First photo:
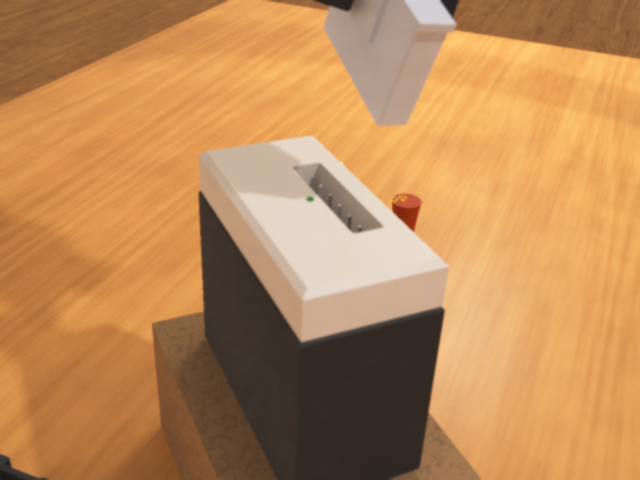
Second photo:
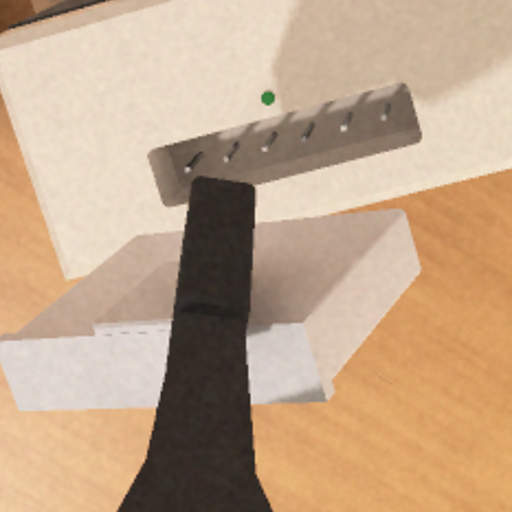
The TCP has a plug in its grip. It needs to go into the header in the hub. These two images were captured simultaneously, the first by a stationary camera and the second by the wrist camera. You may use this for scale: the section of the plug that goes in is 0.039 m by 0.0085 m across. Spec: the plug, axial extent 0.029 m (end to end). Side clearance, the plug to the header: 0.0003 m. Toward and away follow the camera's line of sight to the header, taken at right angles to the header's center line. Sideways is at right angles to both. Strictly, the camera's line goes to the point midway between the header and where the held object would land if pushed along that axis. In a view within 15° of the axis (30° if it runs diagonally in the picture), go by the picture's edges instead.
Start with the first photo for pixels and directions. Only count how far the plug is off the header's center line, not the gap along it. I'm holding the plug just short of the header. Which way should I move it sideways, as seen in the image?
Left.
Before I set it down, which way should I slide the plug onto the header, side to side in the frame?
Left
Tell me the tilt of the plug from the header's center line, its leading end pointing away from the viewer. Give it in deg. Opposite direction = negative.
16
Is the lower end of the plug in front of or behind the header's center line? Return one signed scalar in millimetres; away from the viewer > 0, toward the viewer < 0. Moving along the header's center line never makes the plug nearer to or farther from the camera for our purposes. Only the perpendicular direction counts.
4.3
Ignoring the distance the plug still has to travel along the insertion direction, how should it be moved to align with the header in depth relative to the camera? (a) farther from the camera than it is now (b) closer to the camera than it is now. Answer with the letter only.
b
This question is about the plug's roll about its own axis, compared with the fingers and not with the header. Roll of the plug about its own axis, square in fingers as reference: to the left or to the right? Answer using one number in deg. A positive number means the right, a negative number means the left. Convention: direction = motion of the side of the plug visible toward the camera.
29
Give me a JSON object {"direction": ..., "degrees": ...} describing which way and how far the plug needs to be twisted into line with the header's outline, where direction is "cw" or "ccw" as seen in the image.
{"direction": "ccw", "degrees": 2}
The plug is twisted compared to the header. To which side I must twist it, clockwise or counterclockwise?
Counterclockwise
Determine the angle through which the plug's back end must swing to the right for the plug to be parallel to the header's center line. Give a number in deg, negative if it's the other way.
-13
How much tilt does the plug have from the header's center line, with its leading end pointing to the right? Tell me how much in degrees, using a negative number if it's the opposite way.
-13
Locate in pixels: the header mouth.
[335, 195]
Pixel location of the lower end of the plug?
[362, 74]
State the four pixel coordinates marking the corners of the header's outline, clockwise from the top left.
[291, 166], [320, 162], [385, 227], [352, 234]
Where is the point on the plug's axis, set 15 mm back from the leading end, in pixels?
[381, 23]
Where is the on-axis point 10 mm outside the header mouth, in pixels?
[337, 161]
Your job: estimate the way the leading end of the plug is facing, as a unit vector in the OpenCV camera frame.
[-0.25, 0.64, 0.73]
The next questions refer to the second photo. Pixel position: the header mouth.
[282, 146]
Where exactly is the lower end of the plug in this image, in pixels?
[271, 252]
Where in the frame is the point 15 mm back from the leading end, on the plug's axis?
[214, 308]
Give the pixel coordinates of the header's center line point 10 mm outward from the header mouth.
[272, 162]
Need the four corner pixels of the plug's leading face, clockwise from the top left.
[133, 234], [405, 206], [423, 272], [153, 293]
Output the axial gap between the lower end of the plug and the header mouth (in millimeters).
32.8 mm
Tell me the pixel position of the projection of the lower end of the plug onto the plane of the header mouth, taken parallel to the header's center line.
[305, 186]
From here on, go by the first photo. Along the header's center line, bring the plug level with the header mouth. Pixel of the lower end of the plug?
[354, 189]
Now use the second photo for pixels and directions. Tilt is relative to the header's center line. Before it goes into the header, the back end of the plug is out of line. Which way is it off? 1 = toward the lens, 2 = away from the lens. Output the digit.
2
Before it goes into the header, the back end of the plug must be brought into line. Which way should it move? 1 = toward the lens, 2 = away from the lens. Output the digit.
1
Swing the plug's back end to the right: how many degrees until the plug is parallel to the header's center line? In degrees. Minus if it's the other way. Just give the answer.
11
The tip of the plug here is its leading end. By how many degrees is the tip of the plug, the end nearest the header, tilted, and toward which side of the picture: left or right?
11° to the right
